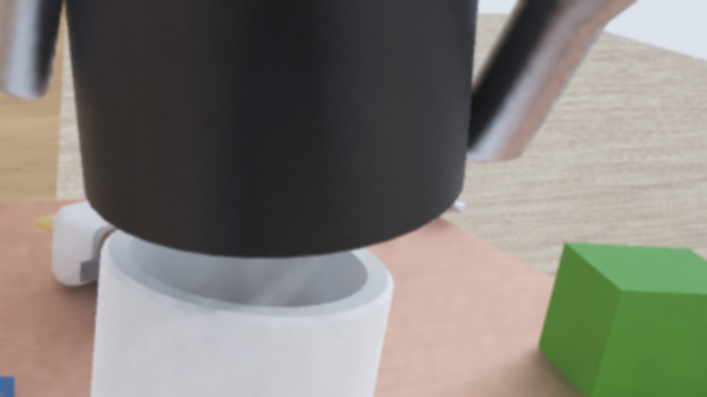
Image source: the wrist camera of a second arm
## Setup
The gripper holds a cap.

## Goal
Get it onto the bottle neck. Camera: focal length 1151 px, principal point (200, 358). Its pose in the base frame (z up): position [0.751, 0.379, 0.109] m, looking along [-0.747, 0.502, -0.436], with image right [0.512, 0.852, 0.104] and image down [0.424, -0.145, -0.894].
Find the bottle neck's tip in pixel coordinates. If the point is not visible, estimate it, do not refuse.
(248, 258)
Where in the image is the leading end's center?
(272, 176)
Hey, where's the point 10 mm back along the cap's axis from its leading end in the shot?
(270, 72)
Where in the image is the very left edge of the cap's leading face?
(87, 176)
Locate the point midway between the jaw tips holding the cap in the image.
(255, 111)
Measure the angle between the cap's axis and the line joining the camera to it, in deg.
67 degrees
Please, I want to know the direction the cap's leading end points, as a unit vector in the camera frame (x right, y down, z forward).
[0.04, 0.85, 0.52]
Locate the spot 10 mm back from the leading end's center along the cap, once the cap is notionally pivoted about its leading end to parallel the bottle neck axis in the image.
(286, 70)
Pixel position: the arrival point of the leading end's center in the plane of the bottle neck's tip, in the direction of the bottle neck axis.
(258, 276)
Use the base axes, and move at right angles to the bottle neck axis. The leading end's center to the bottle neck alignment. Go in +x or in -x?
-x
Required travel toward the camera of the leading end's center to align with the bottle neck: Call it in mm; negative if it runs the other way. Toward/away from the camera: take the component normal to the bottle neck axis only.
-5
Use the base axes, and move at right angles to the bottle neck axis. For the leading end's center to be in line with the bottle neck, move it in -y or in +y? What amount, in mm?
+y, 2 mm
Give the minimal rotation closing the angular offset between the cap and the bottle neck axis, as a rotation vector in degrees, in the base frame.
[-10, 0, 0]
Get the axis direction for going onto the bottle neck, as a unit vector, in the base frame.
[0.00, 0.00, -1.00]
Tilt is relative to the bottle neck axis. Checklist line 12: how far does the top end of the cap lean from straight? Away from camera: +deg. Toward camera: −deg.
-6°
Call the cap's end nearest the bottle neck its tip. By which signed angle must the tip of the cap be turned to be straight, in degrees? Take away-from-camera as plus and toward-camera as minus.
-6°
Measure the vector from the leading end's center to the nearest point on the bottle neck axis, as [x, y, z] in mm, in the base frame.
[-4.6, 1.8, 0.0]
